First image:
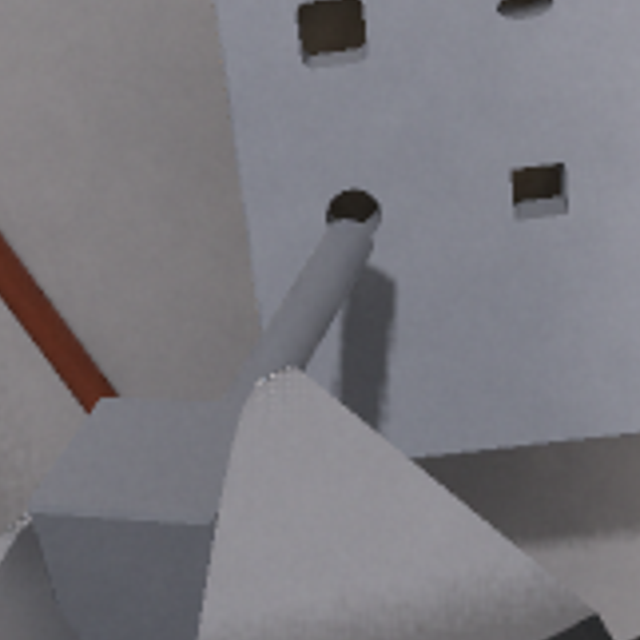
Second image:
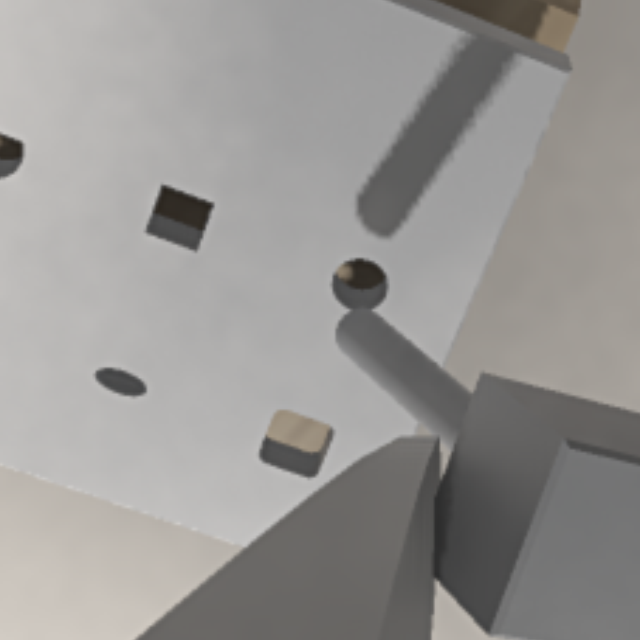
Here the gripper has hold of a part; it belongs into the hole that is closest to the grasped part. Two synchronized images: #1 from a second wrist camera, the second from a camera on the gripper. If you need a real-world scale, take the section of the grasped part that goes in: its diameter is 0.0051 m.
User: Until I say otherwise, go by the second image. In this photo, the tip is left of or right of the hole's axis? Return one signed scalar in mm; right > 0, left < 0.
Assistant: 0.2
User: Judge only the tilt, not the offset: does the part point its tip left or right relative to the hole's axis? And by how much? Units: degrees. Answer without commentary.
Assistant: 21° left
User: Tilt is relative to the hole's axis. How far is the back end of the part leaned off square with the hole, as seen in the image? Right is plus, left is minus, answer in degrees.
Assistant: 21°
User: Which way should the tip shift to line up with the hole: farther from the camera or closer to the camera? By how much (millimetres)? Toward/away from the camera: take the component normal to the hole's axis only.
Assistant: 0.9 mm closer
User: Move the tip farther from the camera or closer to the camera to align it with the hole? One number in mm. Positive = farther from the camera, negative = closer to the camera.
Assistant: -0.9
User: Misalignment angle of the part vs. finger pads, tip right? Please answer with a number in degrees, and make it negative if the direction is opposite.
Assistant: -25
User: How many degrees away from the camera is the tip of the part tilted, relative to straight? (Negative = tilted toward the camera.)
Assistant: 5°
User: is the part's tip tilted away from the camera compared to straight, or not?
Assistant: yes
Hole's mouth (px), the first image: [353, 216]
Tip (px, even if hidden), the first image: [350, 238]
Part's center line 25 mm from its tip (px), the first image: [270, 373]
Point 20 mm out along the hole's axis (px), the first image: [357, 276]
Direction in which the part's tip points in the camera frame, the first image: [0.37, -0.59, 0.72]
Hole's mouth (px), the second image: [360, 285]
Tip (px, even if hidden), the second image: [357, 330]
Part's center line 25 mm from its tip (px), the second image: [454, 415]
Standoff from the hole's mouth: 10.5 mm
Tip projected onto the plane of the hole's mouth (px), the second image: [360, 293]
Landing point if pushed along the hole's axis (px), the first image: [348, 208]
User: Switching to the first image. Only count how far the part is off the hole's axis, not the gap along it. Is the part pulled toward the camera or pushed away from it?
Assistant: pulled
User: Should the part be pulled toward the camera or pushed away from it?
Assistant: pushed
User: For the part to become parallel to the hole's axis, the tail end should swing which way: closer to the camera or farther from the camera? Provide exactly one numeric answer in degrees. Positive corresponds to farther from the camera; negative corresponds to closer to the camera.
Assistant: -12
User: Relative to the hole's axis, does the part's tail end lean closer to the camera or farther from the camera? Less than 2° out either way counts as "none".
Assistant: Farther
